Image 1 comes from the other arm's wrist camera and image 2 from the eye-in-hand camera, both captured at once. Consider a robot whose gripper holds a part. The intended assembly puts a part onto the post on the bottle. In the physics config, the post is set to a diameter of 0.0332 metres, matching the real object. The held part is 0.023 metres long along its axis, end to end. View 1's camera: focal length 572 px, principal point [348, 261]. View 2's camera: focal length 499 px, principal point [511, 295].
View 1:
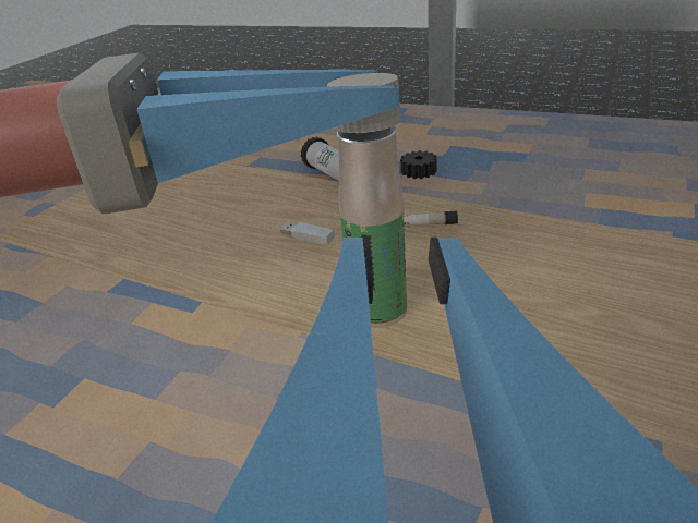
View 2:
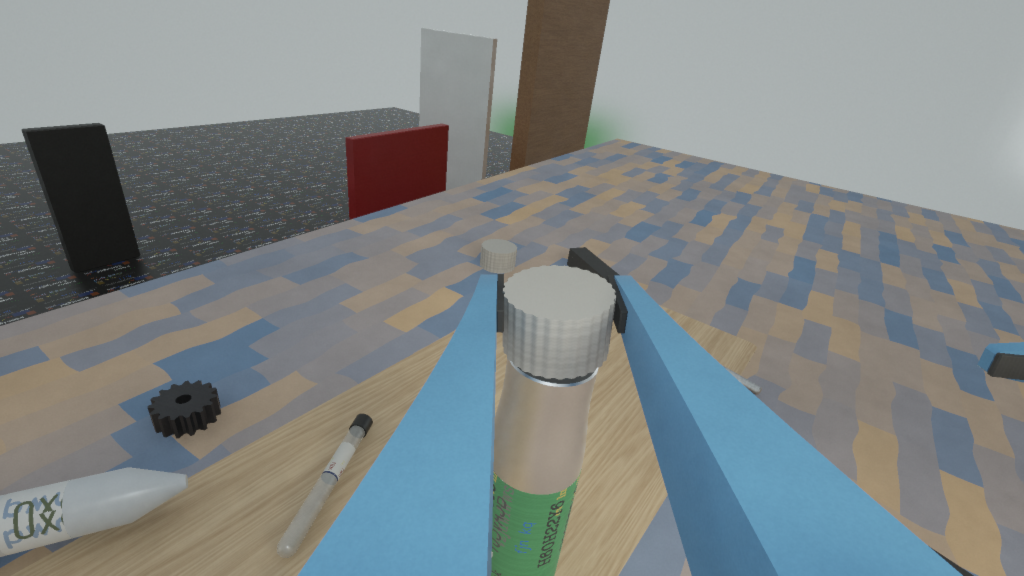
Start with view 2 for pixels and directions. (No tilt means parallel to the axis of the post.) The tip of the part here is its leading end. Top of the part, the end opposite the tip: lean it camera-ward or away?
Away
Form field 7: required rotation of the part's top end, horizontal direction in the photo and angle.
Right, 5°
